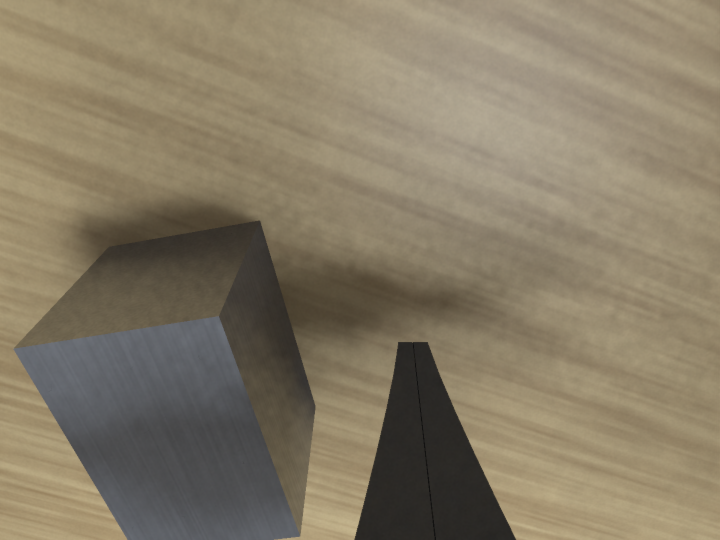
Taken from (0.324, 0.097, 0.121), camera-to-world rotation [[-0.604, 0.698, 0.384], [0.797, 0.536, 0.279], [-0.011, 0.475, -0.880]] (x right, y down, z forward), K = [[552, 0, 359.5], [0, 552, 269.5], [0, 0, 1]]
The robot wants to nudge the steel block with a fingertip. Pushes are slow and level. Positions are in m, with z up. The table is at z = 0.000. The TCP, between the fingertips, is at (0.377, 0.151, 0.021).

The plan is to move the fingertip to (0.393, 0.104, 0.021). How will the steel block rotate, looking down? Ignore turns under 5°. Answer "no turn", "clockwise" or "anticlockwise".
anticlockwise
